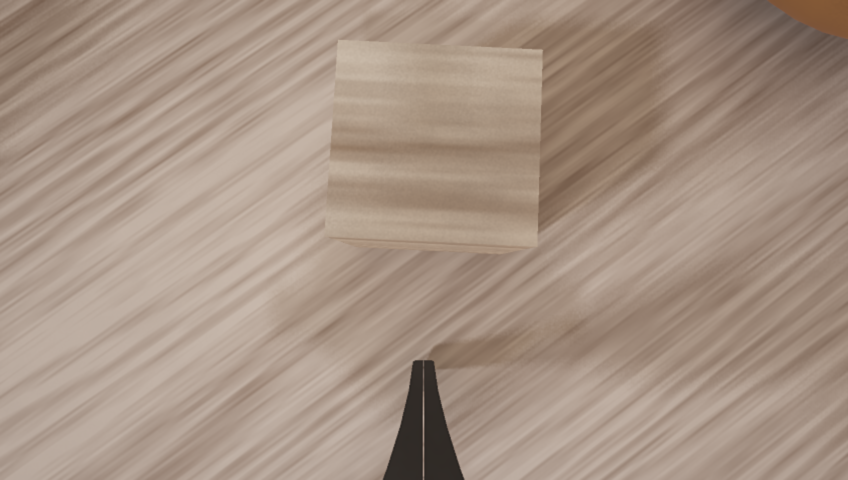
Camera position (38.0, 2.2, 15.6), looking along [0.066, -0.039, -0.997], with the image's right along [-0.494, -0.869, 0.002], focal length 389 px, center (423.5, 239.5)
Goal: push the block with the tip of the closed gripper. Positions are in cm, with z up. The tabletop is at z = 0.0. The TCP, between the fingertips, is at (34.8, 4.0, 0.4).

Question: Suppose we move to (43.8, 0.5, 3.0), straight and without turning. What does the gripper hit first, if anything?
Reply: The block
